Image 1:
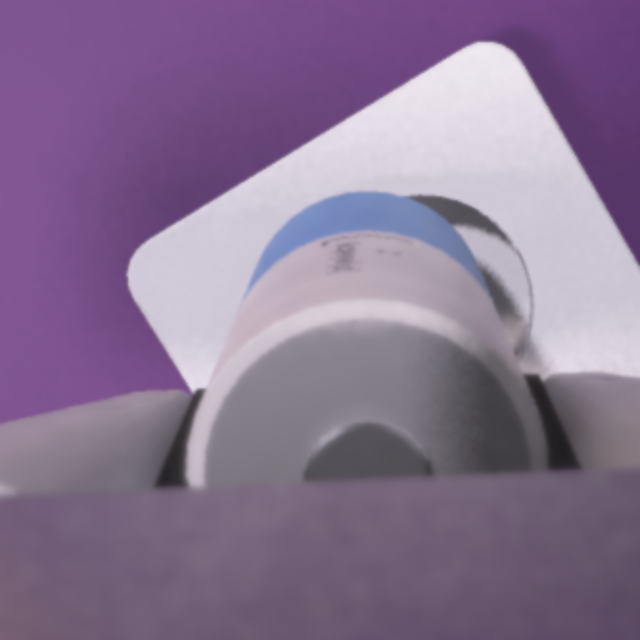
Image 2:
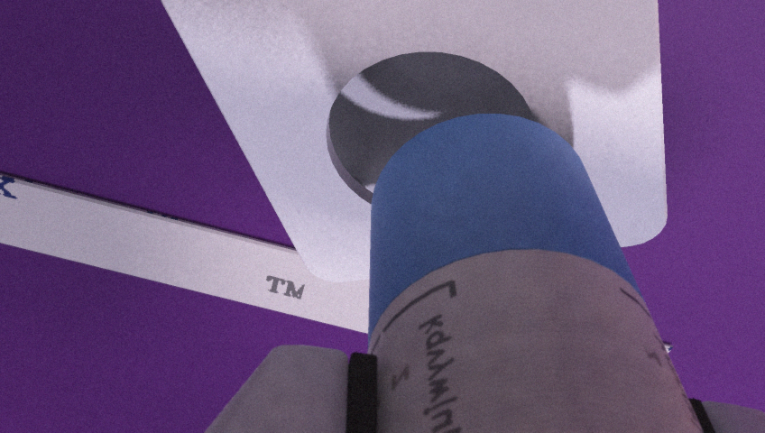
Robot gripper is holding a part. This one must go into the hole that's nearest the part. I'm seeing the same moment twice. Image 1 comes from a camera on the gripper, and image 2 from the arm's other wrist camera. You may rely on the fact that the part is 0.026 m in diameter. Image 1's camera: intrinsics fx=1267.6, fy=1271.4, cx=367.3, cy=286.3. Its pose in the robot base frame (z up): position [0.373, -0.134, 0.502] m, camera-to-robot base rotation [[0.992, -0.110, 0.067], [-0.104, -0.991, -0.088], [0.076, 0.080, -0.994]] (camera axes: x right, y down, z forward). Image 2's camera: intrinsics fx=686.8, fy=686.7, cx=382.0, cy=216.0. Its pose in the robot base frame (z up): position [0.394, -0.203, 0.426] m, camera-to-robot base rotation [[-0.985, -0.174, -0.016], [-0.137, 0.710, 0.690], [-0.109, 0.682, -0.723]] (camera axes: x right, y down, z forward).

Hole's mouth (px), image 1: (421, 308)
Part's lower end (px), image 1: (367, 307)
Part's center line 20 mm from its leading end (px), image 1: (367, 359)
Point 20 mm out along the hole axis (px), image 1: (445, 328)
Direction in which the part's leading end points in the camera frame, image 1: [0.00, -0.23, 0.97]
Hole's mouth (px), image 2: (429, 145)
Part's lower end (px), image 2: (479, 208)
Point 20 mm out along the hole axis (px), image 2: (418, 260)
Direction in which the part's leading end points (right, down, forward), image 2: [0.00, -0.59, 0.81]
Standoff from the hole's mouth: 8 mm
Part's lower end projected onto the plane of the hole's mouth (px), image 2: (479, 165)
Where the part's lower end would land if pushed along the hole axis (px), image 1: (361, 300)
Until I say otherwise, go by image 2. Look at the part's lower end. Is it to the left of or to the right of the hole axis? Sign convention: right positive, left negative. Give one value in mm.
7
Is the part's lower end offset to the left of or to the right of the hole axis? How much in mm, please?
Right, 7 mm
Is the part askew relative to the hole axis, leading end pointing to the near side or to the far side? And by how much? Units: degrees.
Far side, 7°
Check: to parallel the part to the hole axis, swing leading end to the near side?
Yes
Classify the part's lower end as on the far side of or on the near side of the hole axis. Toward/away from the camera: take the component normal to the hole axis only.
Far side
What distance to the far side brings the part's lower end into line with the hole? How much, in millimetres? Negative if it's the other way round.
-3
